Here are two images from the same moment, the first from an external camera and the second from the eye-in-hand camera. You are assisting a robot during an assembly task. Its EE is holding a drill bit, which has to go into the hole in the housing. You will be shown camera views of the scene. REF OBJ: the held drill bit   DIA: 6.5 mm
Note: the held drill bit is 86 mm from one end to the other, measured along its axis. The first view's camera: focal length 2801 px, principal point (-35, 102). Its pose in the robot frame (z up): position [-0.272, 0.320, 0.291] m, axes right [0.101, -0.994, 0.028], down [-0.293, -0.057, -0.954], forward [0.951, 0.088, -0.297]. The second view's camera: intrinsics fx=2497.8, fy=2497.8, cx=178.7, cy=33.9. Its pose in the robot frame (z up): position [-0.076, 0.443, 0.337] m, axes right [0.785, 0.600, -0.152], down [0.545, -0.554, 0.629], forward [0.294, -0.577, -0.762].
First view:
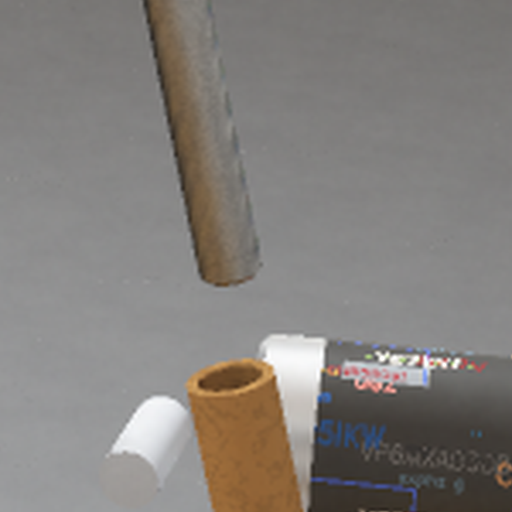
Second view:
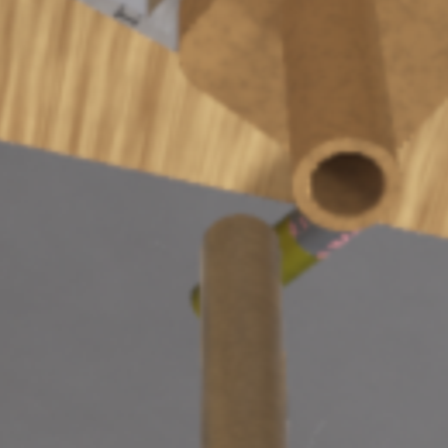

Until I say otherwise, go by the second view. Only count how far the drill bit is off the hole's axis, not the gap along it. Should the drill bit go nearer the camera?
No
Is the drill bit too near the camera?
Yes
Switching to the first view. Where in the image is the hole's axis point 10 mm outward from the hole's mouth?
(212, 291)
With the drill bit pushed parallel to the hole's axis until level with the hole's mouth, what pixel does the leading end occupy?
(259, 409)
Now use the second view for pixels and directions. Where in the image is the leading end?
(240, 243)
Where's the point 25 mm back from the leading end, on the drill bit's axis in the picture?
(244, 428)
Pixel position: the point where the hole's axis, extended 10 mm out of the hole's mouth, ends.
(354, 247)
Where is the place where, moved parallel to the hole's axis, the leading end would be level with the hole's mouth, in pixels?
(236, 149)
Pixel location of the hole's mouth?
(347, 185)
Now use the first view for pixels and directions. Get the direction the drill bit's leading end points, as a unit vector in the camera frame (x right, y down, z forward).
[0.21, 0.94, 0.27]
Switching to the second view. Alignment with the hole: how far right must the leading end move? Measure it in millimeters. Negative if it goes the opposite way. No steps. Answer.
9.5
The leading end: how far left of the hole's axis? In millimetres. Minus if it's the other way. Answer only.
9.5
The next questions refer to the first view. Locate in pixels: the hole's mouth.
(230, 377)
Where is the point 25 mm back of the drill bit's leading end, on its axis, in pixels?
(185, 46)
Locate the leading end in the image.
(231, 276)
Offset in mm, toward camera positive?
10.3 mm
